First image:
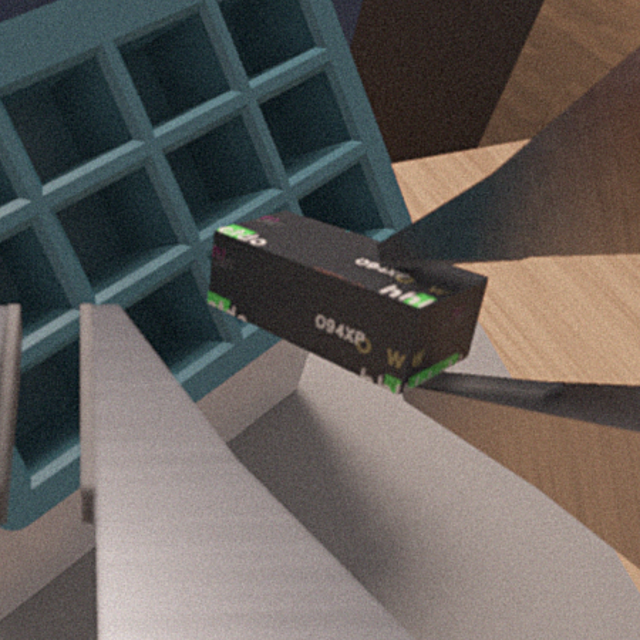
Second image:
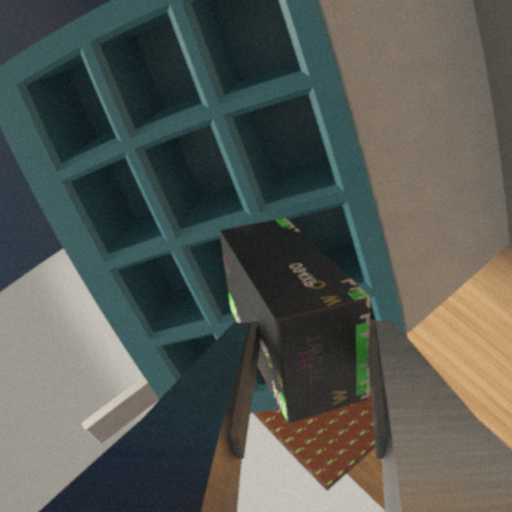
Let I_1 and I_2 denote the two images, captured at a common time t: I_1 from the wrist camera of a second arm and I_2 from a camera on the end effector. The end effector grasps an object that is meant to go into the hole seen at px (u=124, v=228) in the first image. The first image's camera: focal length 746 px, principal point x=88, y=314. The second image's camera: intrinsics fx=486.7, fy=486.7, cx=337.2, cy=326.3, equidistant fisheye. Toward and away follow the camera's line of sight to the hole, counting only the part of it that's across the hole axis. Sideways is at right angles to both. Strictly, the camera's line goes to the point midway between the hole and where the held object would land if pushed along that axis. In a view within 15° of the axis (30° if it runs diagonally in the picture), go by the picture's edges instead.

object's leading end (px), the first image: x=246, y=255
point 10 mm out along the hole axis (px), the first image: x=143, y=224
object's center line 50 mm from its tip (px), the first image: x=426, y=327
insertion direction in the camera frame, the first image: [-0.46, 0.01, 0.89]
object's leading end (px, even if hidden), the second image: x=257, y=264
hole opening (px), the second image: x=235, y=277
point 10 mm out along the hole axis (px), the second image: x=230, y=293
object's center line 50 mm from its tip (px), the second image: x=319, y=353
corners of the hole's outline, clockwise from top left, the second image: x=187, y=250, x=251, y=231, x=281, y=304, x=221, y=318
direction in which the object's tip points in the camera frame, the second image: [-0.40, -0.47, 0.79]
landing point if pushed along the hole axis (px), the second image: x=267, y=228
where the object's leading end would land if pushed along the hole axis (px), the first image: x=190, y=262
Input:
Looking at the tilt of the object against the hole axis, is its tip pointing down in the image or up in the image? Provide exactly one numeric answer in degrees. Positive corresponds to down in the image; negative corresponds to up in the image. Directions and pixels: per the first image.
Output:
-23
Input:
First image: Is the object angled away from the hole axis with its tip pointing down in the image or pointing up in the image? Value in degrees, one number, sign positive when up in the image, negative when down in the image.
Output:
23
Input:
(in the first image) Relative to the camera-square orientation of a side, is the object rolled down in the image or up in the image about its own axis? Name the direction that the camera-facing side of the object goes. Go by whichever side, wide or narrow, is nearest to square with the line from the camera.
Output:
down
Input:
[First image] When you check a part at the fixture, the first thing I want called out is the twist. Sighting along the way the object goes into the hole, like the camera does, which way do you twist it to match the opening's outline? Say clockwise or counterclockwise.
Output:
counterclockwise
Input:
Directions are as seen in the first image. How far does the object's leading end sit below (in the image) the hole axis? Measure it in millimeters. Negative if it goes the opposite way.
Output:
12.2
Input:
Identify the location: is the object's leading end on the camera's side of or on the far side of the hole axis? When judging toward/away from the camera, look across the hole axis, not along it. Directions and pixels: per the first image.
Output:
far side
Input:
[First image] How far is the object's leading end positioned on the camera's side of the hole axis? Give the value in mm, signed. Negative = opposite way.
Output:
-20.1
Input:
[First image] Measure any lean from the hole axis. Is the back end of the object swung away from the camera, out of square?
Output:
Yes
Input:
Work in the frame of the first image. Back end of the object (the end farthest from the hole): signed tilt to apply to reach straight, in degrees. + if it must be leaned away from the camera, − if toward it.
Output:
-8°
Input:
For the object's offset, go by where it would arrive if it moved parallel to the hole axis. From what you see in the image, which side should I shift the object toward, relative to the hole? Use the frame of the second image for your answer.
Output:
The left
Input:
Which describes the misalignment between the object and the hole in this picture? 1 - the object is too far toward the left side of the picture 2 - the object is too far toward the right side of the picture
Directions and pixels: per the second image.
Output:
2
